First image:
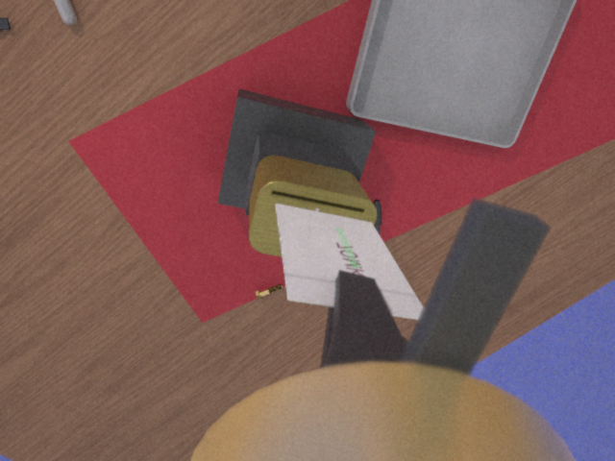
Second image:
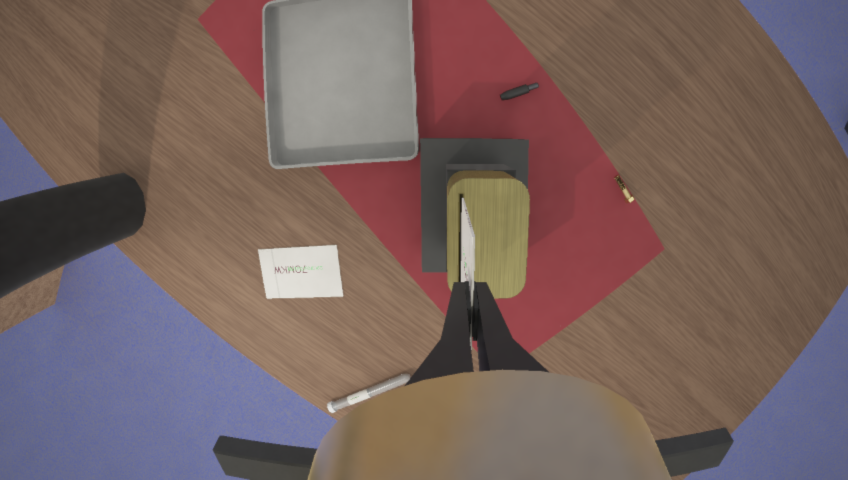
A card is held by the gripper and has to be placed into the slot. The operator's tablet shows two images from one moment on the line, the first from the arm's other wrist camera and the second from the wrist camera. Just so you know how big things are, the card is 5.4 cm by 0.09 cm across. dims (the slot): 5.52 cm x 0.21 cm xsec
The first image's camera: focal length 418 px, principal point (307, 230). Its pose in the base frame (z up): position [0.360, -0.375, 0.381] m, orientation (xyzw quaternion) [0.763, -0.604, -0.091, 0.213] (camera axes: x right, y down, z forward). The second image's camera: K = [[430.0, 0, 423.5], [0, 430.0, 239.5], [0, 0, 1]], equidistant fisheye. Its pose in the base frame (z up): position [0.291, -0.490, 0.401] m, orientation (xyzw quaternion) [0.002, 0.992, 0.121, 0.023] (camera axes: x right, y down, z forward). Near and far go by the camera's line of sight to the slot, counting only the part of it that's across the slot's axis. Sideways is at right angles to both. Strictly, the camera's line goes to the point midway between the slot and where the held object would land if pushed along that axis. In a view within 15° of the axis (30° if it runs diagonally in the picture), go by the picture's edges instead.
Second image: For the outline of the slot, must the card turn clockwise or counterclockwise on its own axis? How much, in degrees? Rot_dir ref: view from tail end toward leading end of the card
0°
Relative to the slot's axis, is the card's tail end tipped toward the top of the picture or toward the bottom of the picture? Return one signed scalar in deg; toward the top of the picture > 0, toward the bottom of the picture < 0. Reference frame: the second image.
0
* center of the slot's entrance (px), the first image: (319, 202)
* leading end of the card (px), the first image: (324, 213)
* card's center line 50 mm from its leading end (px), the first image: (342, 260)
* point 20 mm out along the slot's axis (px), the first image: (324, 216)
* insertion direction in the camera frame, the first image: [-0.12, -0.44, 0.89]
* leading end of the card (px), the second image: (462, 247)
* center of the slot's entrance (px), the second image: (461, 241)
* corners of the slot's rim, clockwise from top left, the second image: (459, 194), (463, 194), (462, 286), (458, 286)
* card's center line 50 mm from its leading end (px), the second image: (466, 278)
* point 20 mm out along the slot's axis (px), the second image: (462, 251)
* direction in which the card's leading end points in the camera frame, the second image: [0.05, -0.24, 0.97]
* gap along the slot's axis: 15.6 mm
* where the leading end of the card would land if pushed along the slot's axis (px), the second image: (461, 240)
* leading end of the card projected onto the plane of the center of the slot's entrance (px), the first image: (320, 202)
